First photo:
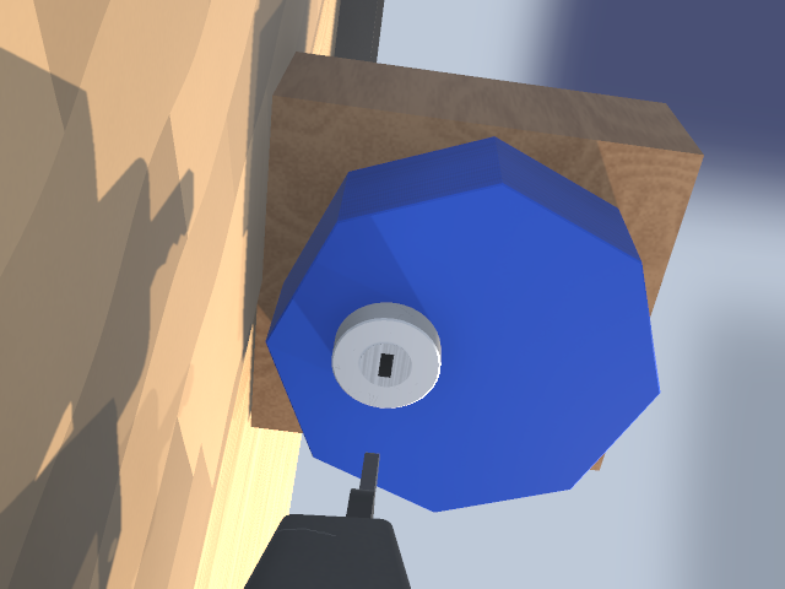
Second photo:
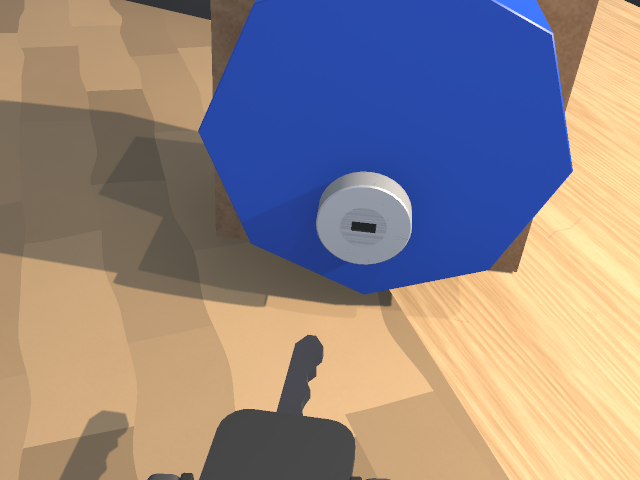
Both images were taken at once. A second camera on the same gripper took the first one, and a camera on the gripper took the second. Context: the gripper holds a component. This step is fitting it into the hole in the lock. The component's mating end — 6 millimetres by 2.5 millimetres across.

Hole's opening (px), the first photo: (385, 365)
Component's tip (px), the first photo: (372, 457)
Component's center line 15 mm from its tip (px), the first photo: (364, 511)
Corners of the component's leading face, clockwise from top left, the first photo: (365, 452), (379, 453), (379, 461), (365, 460)
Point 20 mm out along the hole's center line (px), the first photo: (381, 420)
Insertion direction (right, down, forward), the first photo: [0.04, -0.51, 0.86]
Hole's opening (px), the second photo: (363, 227)
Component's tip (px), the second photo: (312, 339)
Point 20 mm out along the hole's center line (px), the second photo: (360, 274)
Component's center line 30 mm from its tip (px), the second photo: (282, 456)
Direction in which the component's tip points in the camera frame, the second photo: [0.17, -0.60, 0.78]
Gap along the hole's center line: 42.2 mm
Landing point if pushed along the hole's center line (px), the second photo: (328, 228)
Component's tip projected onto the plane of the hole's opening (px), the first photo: (384, 331)

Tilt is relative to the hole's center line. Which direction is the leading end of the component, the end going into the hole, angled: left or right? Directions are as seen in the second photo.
right

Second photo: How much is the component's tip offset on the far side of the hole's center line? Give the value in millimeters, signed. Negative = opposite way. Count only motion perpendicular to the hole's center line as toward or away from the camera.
1.5

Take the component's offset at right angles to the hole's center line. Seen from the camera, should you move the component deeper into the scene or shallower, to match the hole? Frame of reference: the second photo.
Shallower

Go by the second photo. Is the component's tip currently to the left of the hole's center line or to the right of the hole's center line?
Left

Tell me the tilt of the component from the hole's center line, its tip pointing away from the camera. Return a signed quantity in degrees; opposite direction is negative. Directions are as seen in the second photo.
-2

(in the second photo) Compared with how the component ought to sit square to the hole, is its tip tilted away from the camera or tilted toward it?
Toward it

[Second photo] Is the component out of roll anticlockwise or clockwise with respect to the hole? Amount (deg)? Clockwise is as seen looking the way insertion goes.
Anticlockwise, 4 deg

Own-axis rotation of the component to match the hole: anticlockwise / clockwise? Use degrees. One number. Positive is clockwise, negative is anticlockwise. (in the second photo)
4
